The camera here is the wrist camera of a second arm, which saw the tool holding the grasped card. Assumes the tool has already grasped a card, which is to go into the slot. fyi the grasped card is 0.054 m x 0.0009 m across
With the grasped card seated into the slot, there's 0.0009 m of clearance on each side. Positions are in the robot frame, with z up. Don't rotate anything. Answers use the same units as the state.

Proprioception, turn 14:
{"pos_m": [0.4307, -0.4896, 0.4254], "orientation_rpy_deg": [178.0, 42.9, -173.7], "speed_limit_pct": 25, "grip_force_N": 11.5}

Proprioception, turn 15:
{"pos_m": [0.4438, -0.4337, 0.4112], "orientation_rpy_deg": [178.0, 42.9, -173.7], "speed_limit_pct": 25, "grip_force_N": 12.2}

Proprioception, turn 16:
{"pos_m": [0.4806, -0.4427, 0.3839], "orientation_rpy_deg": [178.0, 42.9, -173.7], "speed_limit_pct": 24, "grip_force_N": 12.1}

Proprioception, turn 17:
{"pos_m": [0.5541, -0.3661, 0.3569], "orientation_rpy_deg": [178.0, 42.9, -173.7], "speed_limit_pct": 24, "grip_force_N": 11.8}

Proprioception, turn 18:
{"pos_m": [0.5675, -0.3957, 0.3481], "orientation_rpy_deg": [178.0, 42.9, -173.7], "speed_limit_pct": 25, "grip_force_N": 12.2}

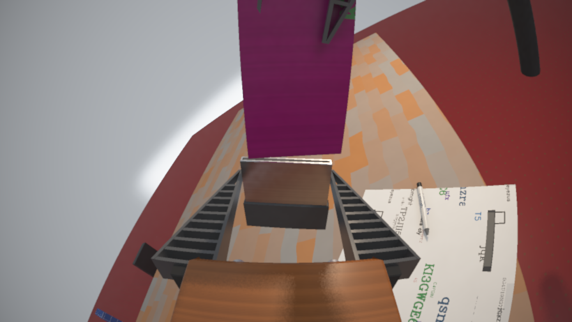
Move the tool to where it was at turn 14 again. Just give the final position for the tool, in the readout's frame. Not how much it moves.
[0.4307, -0.4896, 0.4254]
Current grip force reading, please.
12.2 N
